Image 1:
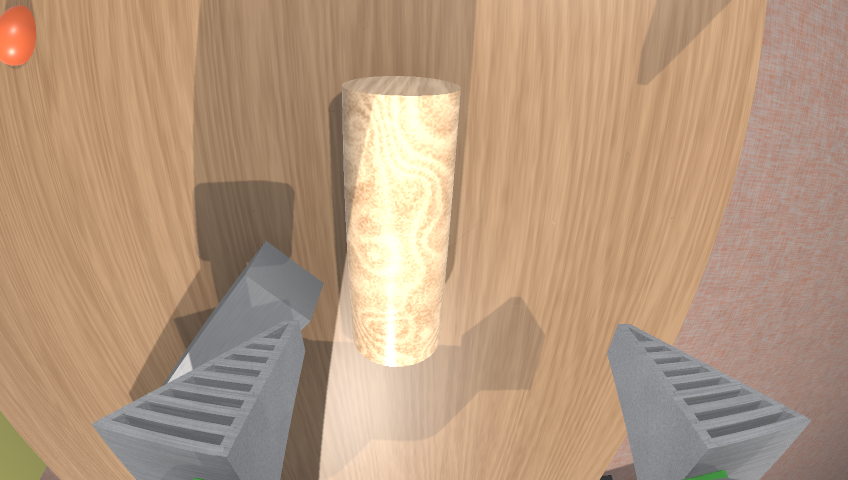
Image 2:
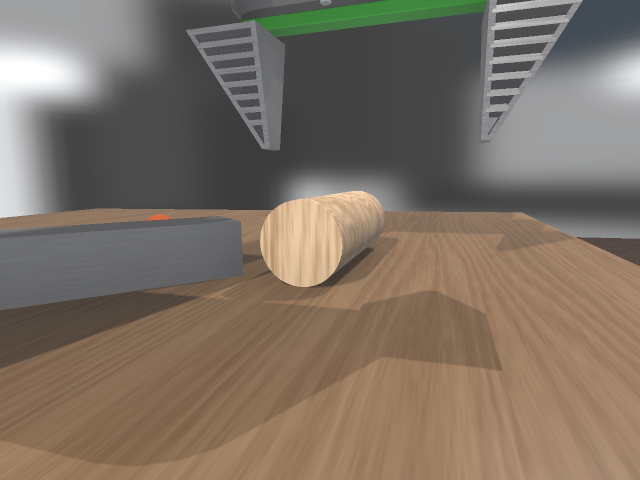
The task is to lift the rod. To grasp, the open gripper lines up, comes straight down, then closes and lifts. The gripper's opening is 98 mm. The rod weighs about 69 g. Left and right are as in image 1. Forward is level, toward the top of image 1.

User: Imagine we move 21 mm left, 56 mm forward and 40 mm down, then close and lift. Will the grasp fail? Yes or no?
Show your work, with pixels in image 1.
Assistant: Open fingertips: (252, 124) and (546, 126)
Their height above the table: 21 mm
Way in: clear.
The fingers overlap it by 17 mm from their tips.
Width at the pads: 36 mm
Once gripped, the pads press on it about 5° from head-on.
Weight: about 69 g
Center of mass: (397, 228), 41 mm horizontally from the middle of where it's gripped
The pads can hold that.
Answer: No

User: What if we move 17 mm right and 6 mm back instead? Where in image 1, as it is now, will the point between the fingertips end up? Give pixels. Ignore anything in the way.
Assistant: (513, 354)

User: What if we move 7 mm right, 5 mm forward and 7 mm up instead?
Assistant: (490, 345)

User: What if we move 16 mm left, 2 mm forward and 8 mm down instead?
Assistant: (408, 320)

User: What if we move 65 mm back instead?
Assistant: (452, 454)

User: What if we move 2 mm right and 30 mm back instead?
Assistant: (462, 404)

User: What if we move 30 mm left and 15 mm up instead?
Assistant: (355, 378)
